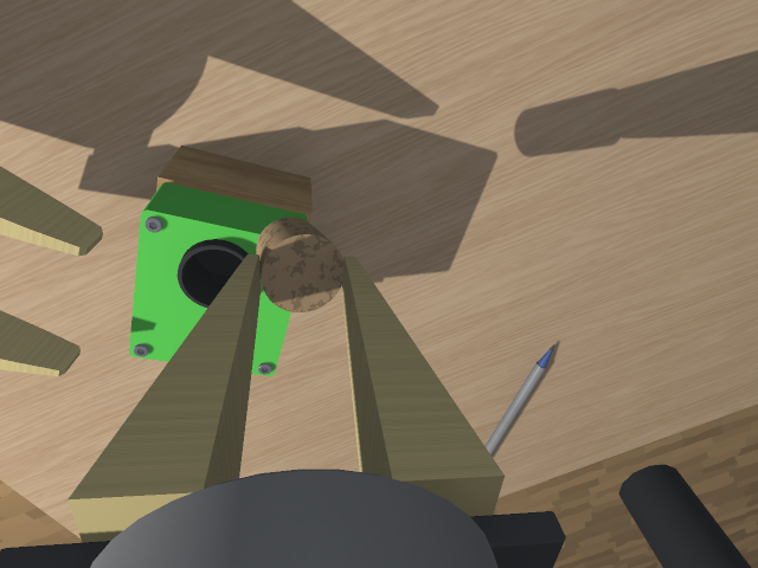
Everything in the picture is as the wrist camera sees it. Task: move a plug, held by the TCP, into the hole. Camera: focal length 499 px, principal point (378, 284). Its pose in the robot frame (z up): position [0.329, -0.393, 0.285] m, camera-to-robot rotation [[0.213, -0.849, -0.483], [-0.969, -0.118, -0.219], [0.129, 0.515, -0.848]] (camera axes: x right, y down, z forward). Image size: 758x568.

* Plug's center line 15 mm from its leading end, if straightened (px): (288, 266)

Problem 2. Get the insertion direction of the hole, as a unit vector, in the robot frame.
[0.00, 0.00, -1.00]

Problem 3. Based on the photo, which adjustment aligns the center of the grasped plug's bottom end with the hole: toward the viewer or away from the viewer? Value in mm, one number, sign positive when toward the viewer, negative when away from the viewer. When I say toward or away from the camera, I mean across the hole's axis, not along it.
-27.0

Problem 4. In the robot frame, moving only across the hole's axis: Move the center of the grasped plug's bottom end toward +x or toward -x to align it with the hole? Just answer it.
-x
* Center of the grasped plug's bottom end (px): (289, 248)
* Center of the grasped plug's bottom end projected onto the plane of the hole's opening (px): (290, 236)

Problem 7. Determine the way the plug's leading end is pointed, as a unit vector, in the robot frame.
[-0.14, 0.19, -0.97]

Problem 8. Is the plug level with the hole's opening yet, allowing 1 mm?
No
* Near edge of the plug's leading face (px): (294, 217)

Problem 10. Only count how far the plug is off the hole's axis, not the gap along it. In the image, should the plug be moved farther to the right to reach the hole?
No

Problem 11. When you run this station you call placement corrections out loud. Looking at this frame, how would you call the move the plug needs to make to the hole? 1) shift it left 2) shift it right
1

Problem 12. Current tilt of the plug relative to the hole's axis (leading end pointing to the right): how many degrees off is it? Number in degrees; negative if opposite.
-11

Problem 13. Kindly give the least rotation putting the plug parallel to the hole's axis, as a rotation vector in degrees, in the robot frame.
[-11, -8, 0]
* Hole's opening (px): (216, 279)
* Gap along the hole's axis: 11.3 mm
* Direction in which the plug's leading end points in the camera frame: [-0.34, -0.40, 0.85]
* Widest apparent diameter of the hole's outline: 70 px
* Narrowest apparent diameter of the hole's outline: 56 px
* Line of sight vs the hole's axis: 32°

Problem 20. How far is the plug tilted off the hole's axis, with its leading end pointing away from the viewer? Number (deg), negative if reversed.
9

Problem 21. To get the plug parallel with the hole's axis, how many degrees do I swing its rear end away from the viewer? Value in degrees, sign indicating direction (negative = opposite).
9
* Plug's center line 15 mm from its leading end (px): (297, 261)
